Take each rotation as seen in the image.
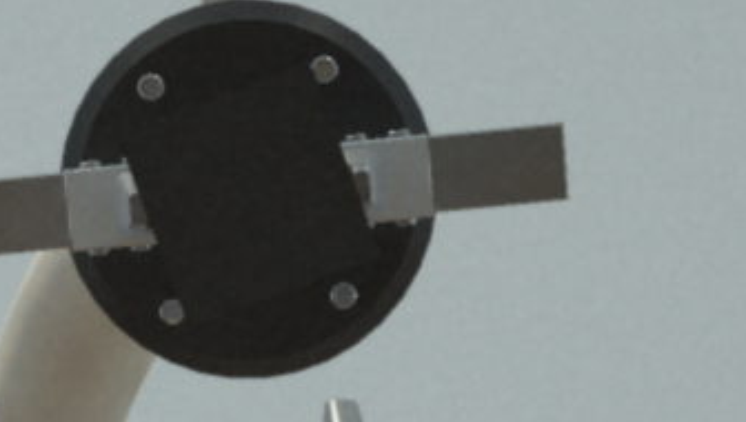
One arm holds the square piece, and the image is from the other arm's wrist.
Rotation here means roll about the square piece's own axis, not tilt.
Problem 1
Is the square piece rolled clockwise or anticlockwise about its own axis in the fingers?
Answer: Anticlockwise
